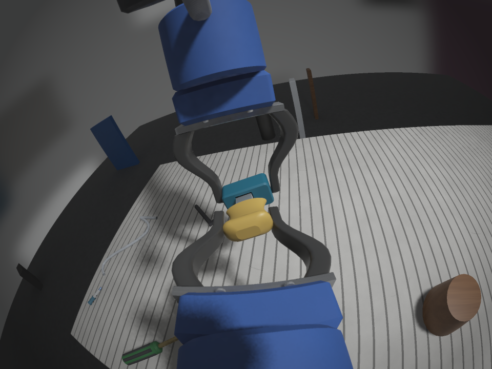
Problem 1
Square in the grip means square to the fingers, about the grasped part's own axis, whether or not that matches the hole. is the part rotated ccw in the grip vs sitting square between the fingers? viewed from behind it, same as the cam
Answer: yes
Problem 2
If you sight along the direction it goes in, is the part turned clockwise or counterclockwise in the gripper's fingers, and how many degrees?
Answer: Counterclockwise, 18 degrees
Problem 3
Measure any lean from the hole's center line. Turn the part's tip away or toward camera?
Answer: toward
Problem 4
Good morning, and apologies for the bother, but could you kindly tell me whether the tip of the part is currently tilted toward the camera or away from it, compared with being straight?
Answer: Away
